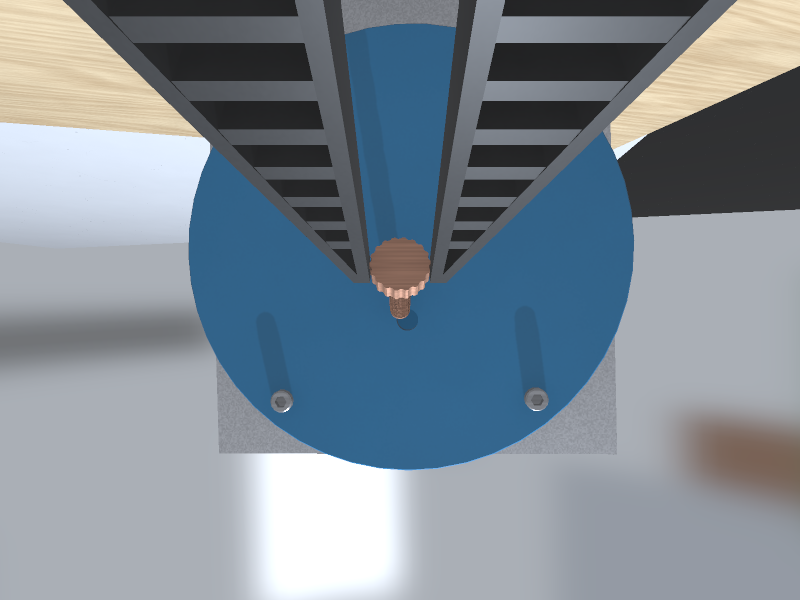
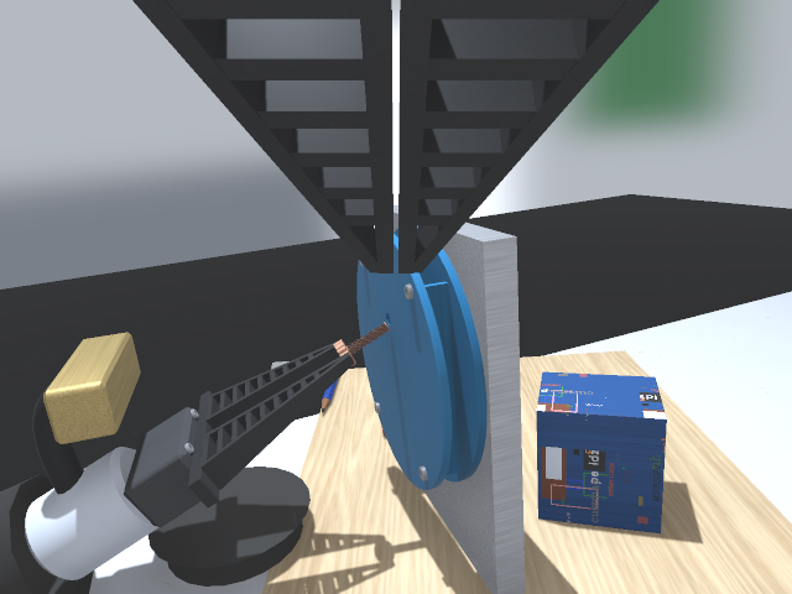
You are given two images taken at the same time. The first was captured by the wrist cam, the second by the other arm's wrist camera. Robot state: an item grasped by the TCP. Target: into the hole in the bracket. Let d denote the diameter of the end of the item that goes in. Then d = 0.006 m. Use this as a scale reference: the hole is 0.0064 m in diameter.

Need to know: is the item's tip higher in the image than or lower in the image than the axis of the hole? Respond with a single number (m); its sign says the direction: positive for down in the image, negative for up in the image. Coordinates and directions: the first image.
-0.003
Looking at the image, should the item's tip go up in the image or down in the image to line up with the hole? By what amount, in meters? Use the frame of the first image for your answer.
0.003 m down
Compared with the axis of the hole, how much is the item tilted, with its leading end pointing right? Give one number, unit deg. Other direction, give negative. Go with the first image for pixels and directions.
-4
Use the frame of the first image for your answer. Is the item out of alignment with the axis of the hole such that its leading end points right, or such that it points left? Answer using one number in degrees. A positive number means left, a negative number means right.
4
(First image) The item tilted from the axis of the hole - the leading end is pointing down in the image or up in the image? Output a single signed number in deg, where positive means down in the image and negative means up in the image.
26
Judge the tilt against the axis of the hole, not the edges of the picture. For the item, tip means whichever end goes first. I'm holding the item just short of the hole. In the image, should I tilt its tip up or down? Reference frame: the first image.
Up
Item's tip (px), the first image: (400, 310)
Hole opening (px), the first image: (407, 319)
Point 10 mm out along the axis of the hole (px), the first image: (405, 321)
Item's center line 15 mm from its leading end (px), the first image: (400, 287)
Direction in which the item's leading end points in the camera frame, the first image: [0.00, 0.42, 0.91]
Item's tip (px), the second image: (387, 326)
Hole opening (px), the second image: (388, 319)
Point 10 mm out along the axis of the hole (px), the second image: (369, 322)
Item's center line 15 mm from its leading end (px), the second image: (362, 342)
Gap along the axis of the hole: 0.001 m
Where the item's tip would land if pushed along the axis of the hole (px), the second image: (389, 325)
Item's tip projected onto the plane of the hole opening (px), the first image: (400, 309)
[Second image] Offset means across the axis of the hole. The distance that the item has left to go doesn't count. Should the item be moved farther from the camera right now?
Yes
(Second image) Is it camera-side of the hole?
Yes.
